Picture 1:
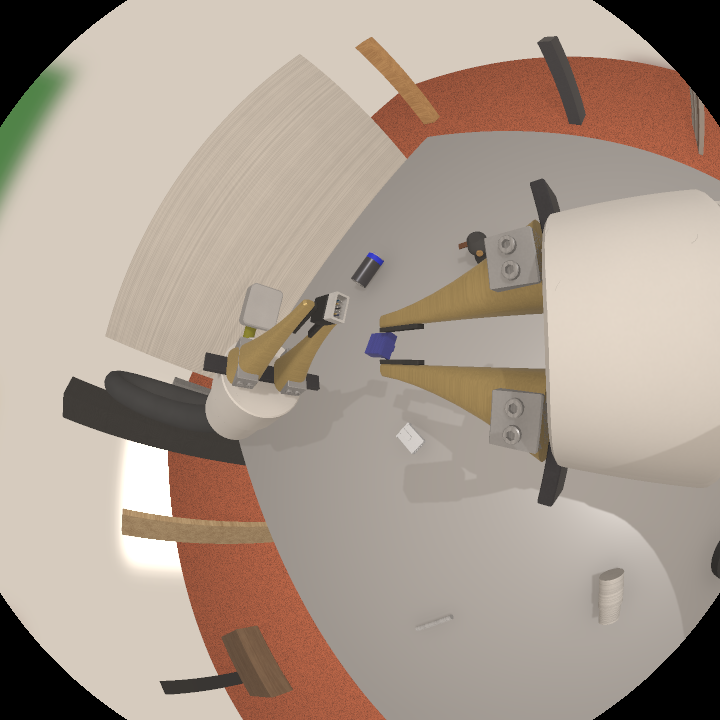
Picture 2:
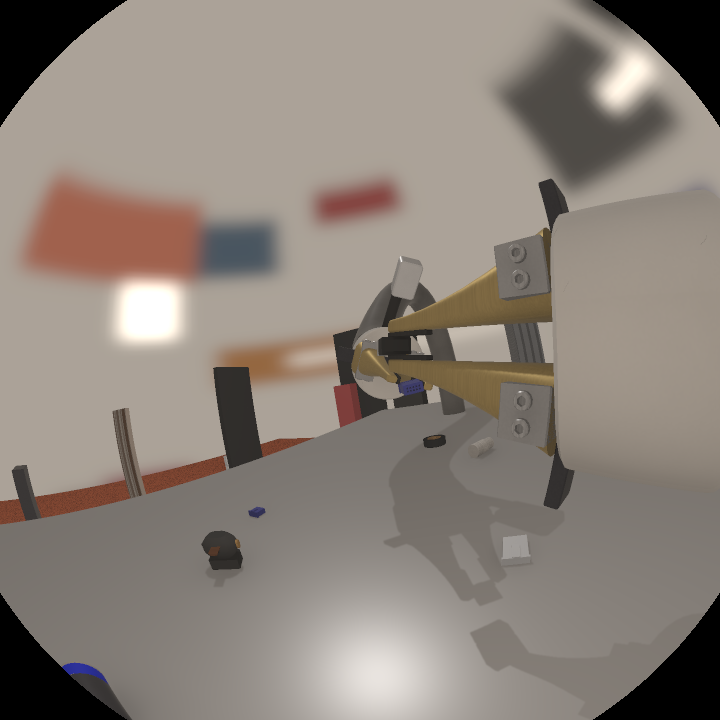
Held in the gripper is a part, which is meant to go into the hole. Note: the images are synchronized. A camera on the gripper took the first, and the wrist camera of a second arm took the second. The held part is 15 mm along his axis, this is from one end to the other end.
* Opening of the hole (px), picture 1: (340, 307)
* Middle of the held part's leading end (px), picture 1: (371, 345)
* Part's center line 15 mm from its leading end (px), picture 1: (389, 345)
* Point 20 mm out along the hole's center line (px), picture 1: (364, 302)
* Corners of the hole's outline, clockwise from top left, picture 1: (337, 293), (347, 298), (342, 320), (332, 316)
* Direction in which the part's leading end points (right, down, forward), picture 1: [-0.62, -0.04, 0.79]
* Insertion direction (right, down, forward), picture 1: [-0.65, -0.03, 0.76]
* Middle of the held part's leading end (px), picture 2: (413, 388)
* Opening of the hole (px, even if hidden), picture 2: (389, 347)
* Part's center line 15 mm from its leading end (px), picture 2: (408, 385)
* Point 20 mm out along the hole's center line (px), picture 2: (384, 349)
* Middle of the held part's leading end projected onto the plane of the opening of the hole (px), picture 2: (414, 388)
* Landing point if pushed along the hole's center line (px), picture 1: (369, 345)
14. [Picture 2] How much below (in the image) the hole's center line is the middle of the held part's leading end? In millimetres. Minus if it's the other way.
+25
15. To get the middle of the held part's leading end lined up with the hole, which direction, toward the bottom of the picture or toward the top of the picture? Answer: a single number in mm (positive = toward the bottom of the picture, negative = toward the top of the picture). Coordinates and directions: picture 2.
-25
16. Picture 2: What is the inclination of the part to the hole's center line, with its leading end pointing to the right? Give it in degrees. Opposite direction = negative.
-1
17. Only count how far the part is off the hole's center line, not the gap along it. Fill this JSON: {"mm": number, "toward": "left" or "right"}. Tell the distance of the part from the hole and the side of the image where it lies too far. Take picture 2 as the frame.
{"mm": 16, "toward": "right"}
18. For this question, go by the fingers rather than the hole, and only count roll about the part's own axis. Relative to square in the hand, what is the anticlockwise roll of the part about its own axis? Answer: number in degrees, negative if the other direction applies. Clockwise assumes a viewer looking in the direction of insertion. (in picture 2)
-25
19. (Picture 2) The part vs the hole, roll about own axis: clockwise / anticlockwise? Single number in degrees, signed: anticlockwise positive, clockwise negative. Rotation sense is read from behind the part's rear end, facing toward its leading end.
-11
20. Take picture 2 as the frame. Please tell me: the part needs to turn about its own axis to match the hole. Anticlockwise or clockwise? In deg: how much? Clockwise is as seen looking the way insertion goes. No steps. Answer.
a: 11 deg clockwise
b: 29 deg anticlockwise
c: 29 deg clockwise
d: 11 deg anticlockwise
d
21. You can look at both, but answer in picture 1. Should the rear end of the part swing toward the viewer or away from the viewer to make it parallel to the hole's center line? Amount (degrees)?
Away, 2 deg
